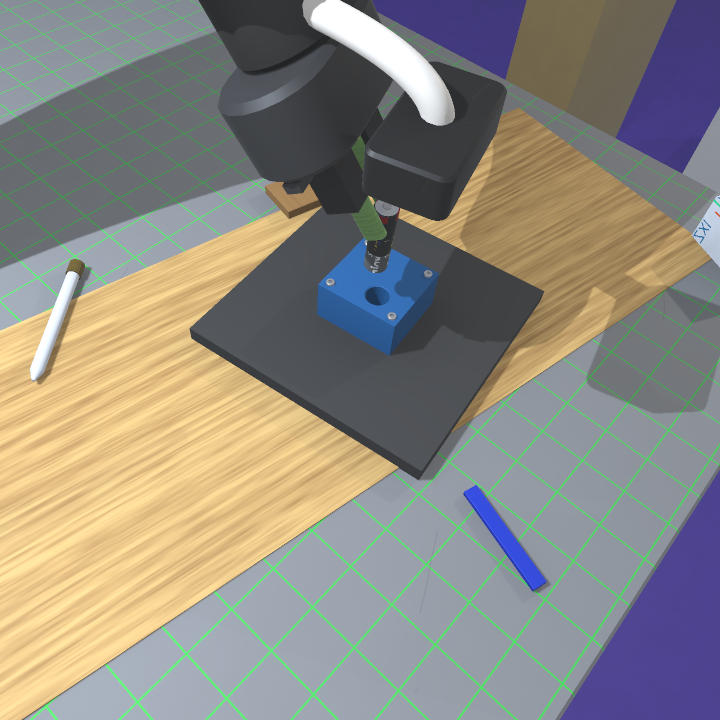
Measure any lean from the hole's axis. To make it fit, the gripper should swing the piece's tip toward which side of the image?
Right
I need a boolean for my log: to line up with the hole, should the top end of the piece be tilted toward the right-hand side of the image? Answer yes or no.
no
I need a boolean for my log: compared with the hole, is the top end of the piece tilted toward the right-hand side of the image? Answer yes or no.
yes
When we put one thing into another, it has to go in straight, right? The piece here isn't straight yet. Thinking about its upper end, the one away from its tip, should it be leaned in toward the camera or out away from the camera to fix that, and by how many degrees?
Out away from the camera, 6 degrees.
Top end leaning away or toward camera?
toward
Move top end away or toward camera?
away
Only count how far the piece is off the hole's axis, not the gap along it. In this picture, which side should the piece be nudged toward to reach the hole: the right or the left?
It should be nudged toward the right.
